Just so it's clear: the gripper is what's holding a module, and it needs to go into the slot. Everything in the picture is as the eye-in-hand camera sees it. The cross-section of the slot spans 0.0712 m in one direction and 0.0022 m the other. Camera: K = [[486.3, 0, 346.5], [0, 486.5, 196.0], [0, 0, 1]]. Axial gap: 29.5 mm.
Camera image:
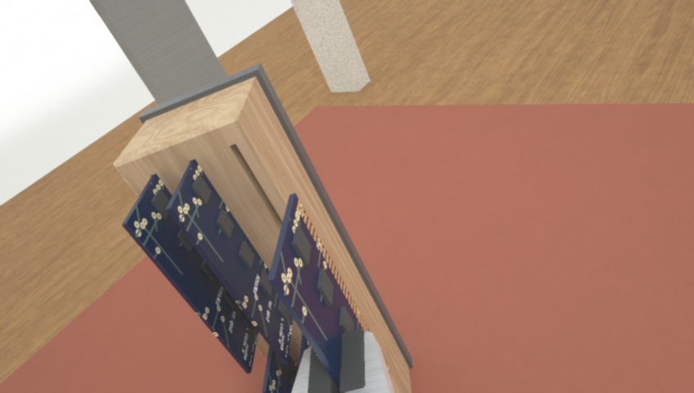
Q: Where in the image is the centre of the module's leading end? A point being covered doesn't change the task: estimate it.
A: (345, 290)
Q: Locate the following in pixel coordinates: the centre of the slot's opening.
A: (284, 231)
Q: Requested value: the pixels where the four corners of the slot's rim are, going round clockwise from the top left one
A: (230, 148), (237, 146), (328, 297), (322, 299)
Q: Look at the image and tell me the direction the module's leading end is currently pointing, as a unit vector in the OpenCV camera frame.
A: [0.04, -0.55, 0.83]
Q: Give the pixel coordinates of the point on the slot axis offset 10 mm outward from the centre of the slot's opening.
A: (281, 250)
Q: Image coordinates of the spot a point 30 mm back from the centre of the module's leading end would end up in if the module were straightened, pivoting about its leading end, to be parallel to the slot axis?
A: (345, 383)
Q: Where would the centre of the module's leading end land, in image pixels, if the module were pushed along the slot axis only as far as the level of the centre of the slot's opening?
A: (345, 226)
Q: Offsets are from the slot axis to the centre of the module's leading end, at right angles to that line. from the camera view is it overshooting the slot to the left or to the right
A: to the right
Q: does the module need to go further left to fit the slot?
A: yes
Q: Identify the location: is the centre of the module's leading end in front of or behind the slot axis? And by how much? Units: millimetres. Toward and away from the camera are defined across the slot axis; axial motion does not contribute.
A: in front, 4 mm
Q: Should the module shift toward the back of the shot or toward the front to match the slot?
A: Toward the back
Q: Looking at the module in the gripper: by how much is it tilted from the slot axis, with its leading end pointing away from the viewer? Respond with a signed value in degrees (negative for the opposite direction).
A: 1
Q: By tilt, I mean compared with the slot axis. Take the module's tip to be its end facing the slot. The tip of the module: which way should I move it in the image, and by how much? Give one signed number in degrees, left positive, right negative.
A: 3°
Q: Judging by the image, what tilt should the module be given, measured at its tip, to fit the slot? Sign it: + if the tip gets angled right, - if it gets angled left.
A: -3°
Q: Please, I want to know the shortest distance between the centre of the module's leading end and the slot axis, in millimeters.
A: 21 mm
